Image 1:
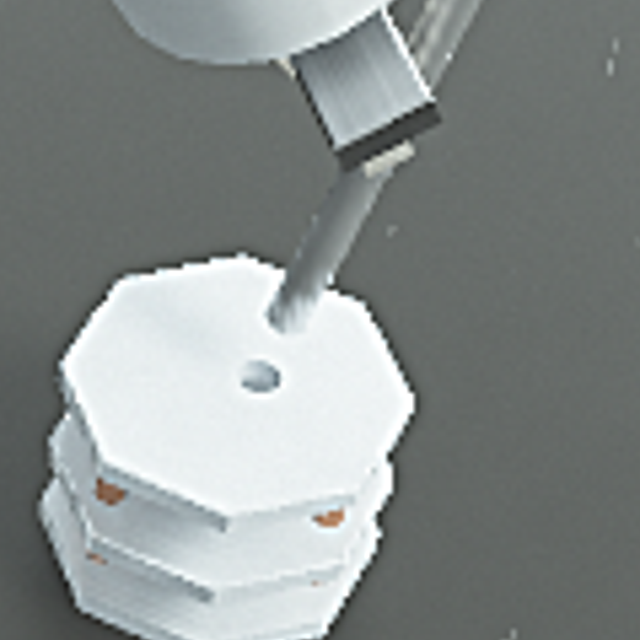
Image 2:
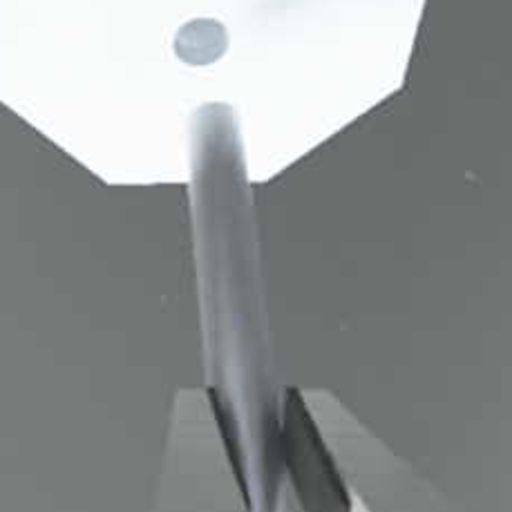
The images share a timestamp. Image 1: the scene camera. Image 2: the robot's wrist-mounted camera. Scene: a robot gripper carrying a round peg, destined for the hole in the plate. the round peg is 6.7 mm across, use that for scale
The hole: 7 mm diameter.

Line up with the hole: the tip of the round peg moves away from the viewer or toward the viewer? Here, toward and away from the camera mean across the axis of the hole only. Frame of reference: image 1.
toward
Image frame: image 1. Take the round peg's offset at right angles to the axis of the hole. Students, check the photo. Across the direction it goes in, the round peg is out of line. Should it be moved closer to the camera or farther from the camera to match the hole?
Closer
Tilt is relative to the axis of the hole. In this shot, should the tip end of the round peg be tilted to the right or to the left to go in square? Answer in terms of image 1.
It should be tilted to the right.
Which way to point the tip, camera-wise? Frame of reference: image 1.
Away from the camera.
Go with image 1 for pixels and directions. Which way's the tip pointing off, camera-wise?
Toward the camera.
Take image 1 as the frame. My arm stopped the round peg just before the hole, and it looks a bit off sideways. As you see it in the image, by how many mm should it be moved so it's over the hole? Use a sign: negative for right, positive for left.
+2 mm
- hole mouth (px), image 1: (259, 376)
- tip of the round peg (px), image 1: (283, 322)
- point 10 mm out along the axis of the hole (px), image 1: (268, 332)
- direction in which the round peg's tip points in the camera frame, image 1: [-0.28, 0.61, 0.74]
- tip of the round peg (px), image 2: (211, 116)
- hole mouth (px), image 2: (201, 42)
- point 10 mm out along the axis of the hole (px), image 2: (210, 92)
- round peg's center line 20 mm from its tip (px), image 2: (228, 268)
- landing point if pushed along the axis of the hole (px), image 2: (201, 60)
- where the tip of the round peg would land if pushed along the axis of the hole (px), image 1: (273, 372)
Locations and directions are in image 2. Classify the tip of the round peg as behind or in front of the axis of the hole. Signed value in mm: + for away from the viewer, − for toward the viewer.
2
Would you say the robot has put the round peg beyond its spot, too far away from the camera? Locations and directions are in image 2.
Yes
